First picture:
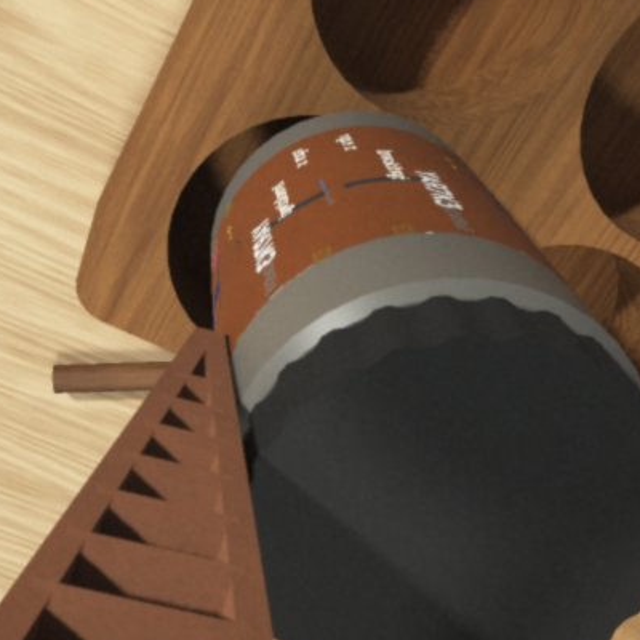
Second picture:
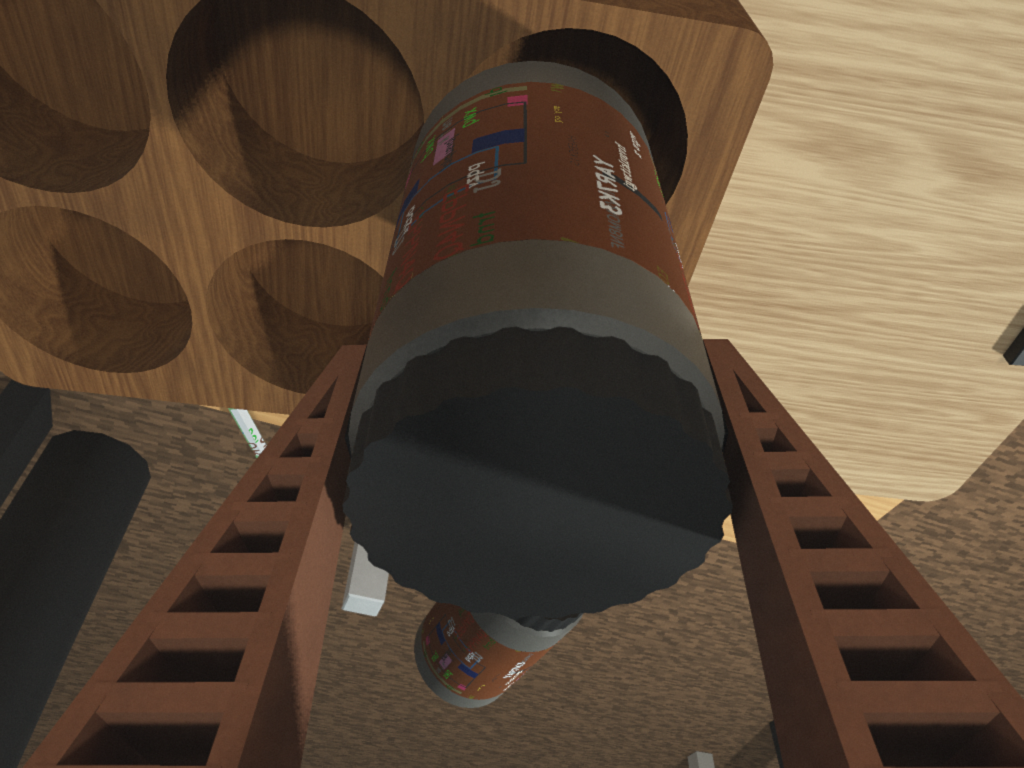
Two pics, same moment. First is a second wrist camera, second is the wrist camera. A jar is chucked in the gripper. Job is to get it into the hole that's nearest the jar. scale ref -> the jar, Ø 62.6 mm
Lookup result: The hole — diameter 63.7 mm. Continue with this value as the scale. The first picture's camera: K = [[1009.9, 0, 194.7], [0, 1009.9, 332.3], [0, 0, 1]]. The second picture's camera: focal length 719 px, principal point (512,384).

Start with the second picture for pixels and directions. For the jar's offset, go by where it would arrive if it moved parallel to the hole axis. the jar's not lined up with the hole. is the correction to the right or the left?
to the right
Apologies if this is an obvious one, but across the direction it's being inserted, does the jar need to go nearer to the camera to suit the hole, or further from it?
nearer
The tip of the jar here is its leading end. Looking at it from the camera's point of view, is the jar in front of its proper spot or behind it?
behind
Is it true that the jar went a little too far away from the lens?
Yes
